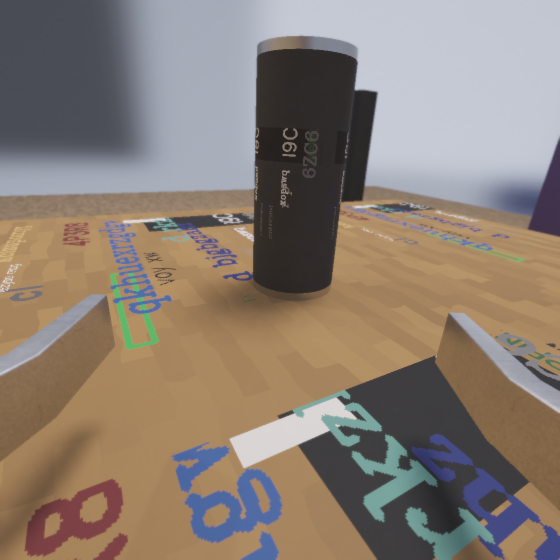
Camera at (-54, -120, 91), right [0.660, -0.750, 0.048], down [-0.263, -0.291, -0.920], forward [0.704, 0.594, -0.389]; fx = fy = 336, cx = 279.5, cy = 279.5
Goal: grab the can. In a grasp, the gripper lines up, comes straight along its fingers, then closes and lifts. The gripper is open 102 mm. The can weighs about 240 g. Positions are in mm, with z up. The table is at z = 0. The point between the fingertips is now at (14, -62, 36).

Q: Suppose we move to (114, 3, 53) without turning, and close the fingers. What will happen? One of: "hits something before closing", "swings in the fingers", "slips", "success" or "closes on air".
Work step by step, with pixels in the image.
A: Open fingertips: (224, 201) and (391, 210)
Their height above the table: 53 mm
Way in: clear.
The fingers overlap it by 24 mm from their tips.
Width at the pads: 52 mm
Once gripped, the pads press on it about 10° from head-on.
Weight: about 240 g
Center of mass: (298, 181)
The pads can hold that.
Answer: success

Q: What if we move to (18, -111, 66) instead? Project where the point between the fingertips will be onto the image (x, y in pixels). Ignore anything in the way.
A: (482, 289)

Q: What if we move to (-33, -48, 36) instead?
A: (101, 382)

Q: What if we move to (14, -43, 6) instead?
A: (237, 380)
